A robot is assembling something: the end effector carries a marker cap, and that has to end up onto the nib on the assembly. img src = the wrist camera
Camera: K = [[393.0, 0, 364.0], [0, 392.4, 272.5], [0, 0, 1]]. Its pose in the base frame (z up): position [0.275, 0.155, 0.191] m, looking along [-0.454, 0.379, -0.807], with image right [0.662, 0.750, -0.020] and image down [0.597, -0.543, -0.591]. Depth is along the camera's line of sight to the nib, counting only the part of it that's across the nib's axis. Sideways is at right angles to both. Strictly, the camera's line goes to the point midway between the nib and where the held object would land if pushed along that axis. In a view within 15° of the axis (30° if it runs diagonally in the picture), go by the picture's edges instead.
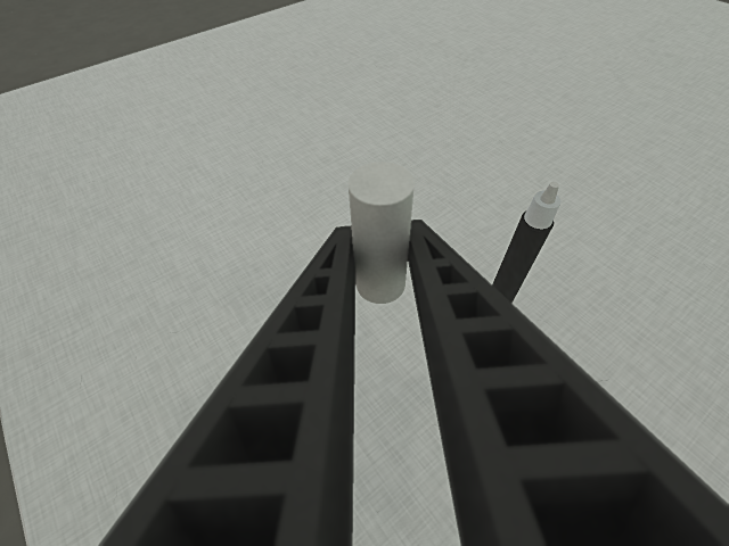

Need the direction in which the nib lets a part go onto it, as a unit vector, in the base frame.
[0.00, 0.00, -1.00]
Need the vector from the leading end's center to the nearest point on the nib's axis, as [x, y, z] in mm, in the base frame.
[9.3, 70.8, 0.0]
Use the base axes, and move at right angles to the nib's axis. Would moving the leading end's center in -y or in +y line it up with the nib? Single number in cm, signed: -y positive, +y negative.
-7.08
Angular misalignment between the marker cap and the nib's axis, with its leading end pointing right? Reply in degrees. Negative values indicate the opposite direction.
1
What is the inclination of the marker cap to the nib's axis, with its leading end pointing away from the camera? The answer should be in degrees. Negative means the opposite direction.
-1
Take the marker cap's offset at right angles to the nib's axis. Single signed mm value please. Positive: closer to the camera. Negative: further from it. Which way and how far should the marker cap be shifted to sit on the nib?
-58.9
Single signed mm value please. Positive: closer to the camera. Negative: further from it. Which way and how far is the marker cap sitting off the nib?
58.9
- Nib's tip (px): [554, 184]
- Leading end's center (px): [380, 283]
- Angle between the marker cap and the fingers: 67 deg
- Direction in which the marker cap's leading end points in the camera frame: [0.03, 0.61, 0.79]
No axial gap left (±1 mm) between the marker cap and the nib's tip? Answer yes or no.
Yes
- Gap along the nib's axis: 0.03 cm
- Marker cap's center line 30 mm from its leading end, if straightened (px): [382, 204]
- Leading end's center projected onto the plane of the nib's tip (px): [380, 284]
